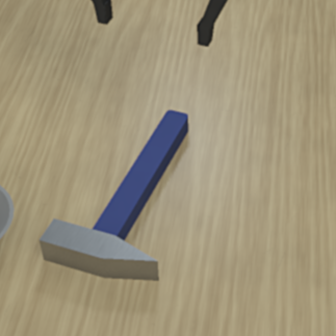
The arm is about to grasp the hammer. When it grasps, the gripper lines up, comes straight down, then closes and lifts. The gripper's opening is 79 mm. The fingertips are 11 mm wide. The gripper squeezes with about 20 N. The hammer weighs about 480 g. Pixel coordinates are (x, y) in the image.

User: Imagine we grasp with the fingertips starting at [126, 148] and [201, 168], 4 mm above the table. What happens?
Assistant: It swings in the fingers, since they grip too far from its center of mass.
